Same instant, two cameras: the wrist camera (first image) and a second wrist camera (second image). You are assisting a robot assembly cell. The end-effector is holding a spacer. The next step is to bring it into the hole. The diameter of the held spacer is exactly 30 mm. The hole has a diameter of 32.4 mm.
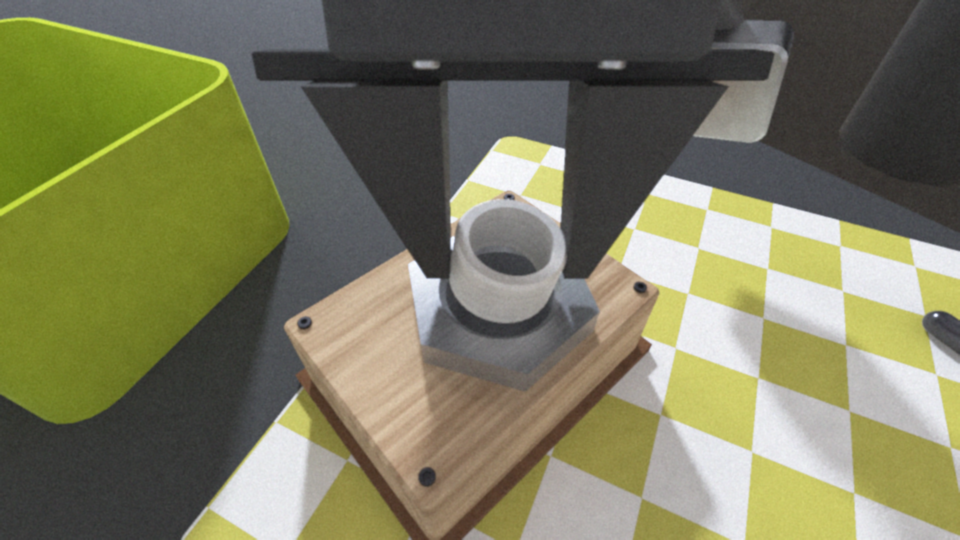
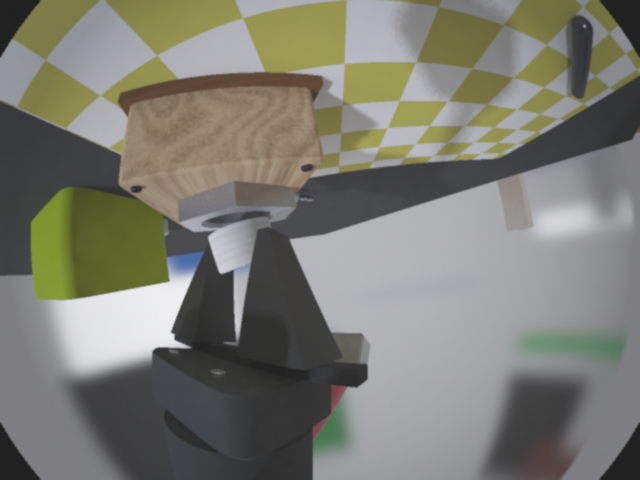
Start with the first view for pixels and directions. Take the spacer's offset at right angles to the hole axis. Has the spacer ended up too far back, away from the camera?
Yes

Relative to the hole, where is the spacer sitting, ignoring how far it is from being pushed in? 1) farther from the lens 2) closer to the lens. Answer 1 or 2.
1

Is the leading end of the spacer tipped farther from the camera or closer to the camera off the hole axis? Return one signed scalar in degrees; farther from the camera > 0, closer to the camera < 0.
6

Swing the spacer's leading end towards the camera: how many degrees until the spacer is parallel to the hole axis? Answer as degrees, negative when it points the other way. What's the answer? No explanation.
6

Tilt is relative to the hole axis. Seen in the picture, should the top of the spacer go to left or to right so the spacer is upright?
left
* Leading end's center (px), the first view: (500, 276)
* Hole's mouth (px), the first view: (500, 286)
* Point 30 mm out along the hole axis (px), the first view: (503, 210)
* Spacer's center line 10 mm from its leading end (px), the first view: (506, 256)
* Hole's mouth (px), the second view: (238, 220)
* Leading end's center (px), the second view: (238, 228)
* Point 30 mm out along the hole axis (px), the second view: (247, 283)
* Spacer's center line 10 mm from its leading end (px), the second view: (244, 248)
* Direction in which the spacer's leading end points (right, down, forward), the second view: [-0.33, -0.94, 0.01]
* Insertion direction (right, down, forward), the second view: [-0.16, -0.99, 0.04]
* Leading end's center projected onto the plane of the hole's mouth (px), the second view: (237, 220)
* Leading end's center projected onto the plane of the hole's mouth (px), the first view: (500, 285)

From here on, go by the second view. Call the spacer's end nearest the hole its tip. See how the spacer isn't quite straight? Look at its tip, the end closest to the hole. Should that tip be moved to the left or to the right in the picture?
Right

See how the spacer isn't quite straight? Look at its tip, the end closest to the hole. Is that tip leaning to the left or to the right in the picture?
Left
